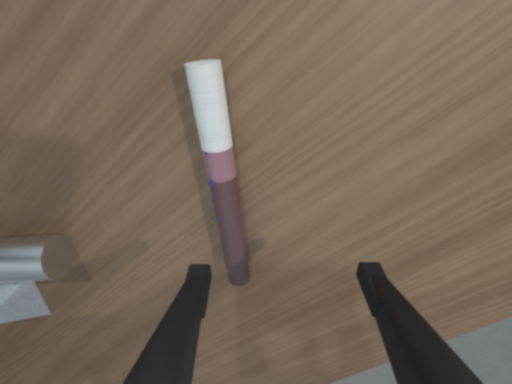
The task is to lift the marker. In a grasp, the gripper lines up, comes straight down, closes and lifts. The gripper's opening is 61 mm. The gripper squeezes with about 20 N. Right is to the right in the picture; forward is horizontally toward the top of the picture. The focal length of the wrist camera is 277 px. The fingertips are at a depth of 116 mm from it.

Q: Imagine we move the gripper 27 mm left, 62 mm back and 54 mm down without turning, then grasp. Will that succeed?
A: Yes.
